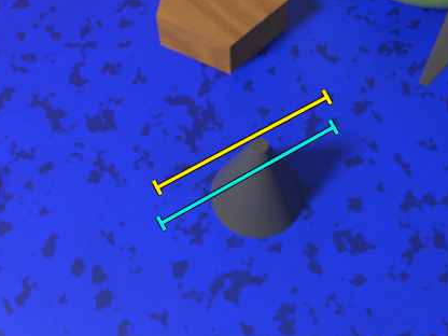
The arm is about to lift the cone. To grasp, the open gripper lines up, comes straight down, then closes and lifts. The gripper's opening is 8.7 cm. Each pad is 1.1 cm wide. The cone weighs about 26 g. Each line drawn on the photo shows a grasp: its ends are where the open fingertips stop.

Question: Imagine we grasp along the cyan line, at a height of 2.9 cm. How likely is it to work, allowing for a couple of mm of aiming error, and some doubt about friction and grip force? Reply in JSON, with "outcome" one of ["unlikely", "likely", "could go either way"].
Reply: {"outcome": "likely"}
